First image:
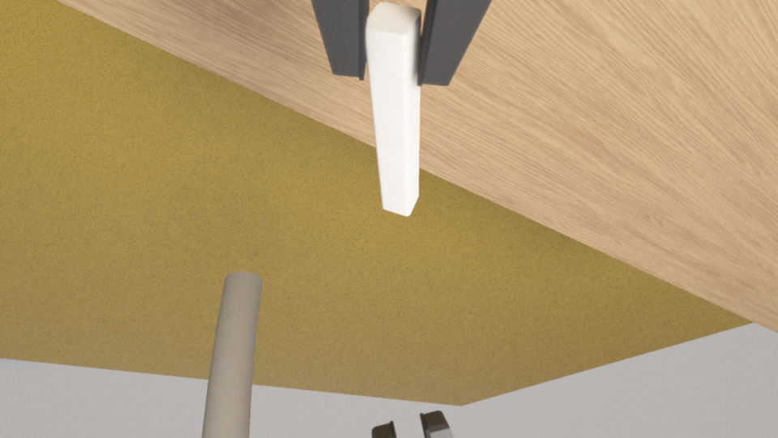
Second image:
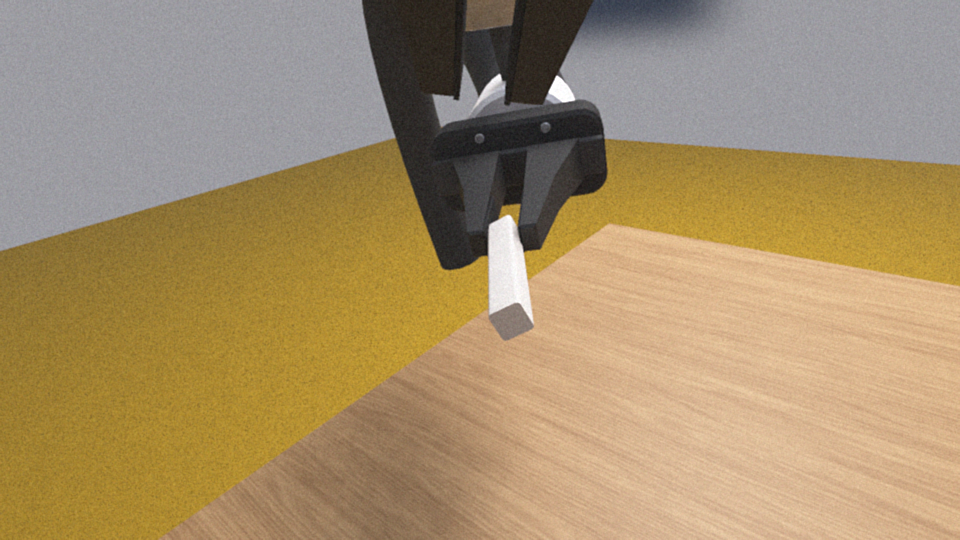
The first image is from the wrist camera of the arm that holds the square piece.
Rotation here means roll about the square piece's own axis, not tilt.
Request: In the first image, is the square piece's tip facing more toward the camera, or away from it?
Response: Away
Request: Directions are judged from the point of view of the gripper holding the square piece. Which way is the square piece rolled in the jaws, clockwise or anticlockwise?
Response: Clockwise
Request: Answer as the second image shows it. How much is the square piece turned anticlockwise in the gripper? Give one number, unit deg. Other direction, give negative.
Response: +19
